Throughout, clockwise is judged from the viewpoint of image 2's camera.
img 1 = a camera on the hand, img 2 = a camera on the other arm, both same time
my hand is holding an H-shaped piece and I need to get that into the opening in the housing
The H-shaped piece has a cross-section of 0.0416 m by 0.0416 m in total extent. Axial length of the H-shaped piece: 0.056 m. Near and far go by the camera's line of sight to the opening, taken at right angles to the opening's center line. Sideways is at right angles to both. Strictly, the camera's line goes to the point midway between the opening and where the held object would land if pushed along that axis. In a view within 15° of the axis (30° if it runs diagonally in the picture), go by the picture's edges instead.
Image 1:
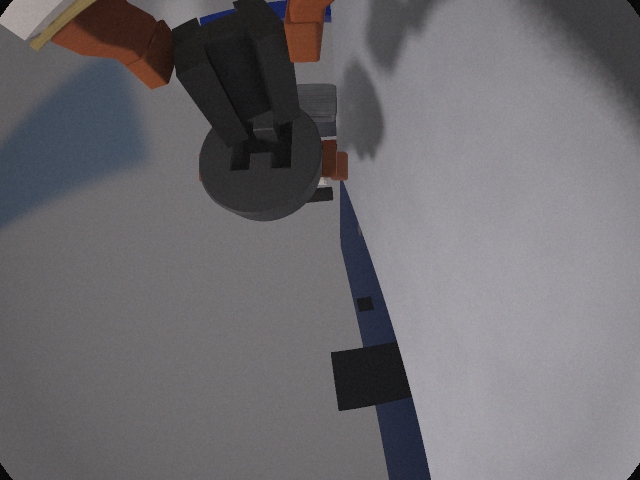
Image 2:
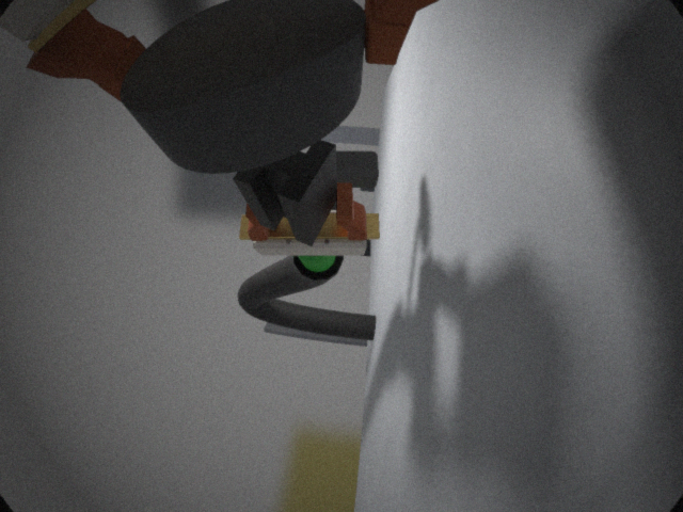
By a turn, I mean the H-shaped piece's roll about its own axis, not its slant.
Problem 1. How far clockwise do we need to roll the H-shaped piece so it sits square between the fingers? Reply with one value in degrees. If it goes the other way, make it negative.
-24

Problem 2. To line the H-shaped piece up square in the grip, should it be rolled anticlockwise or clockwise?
Anticlockwise

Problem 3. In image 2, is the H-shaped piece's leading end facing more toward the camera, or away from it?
Toward
